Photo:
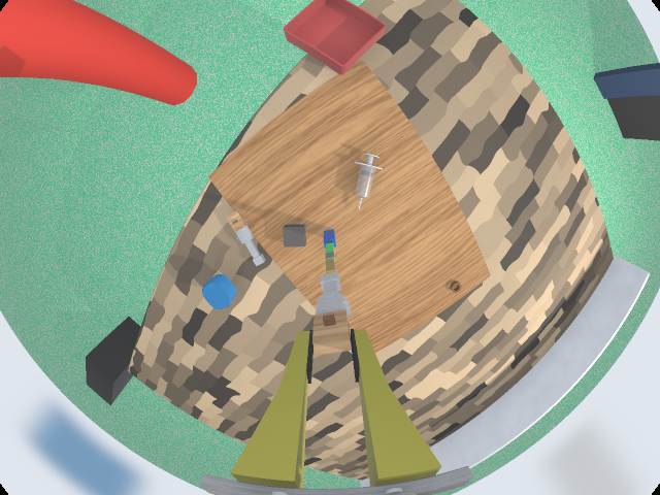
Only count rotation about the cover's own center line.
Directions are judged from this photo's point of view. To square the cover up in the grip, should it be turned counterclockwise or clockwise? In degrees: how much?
Clockwise, 9.7°
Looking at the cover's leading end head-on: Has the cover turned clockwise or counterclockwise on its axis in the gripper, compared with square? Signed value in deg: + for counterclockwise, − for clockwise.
-9.7
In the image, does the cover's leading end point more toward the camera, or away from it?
Away
